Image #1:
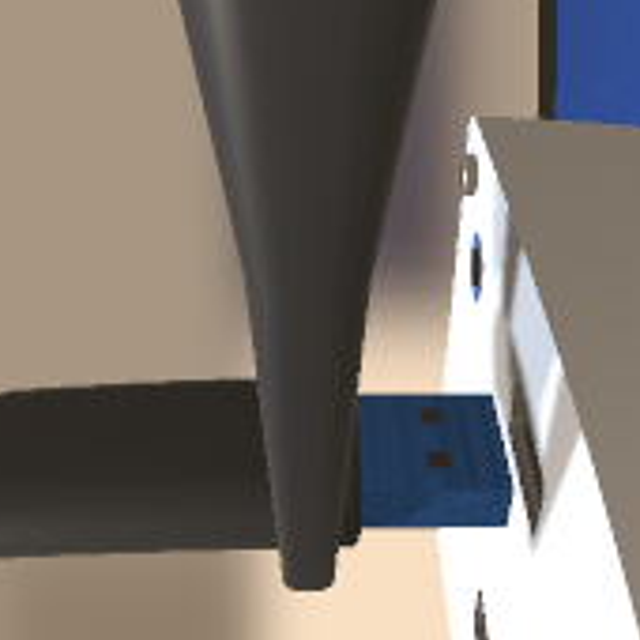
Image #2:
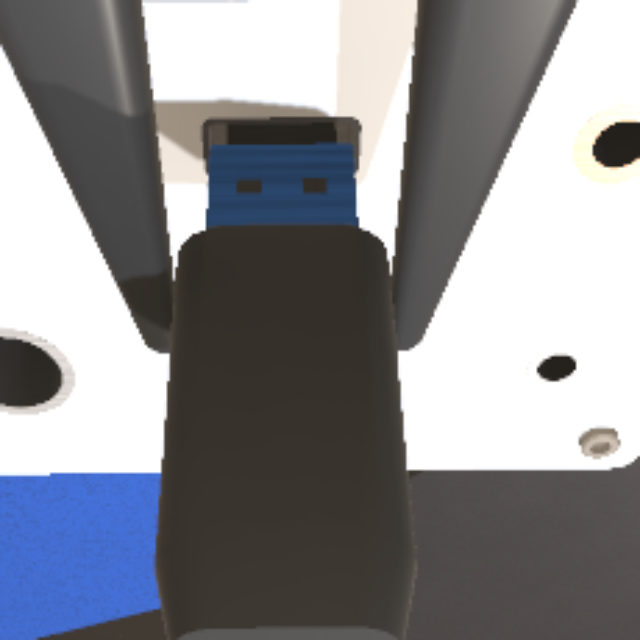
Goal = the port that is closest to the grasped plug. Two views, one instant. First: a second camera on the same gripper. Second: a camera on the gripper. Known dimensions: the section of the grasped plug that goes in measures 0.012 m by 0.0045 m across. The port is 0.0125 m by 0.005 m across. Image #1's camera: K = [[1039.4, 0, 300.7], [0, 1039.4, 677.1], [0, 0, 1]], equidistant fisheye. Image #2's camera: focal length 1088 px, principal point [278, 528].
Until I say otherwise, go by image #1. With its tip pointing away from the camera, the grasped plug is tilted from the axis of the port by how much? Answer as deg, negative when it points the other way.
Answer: 0.0

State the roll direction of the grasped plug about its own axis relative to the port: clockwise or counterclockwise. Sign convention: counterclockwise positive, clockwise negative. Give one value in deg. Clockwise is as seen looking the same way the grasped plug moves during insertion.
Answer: 0.0

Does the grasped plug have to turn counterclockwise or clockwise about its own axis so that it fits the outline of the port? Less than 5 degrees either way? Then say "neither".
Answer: neither

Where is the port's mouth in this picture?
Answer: [525, 457]

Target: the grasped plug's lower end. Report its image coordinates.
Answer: [500, 458]

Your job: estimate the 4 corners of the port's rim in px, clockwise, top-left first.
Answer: [517, 386], [543, 488], [533, 532], [510, 429]

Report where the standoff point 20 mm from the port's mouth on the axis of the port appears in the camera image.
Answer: [283, 458]

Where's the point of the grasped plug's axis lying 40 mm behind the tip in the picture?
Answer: [18, 470]

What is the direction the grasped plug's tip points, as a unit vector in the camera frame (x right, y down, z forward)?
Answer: [1.00, -0.02, 0.00]

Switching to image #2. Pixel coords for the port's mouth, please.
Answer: [281, 148]

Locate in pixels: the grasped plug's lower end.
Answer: [281, 165]

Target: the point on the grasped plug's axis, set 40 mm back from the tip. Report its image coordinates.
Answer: [285, 557]

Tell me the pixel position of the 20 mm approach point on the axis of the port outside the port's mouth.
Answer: [283, 311]

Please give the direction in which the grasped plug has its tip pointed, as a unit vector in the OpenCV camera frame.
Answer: [0.00, -0.82, 0.57]

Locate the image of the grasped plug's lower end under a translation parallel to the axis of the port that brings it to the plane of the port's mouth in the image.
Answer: [281, 149]

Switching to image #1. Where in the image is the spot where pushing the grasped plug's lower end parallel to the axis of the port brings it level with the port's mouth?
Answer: [525, 458]
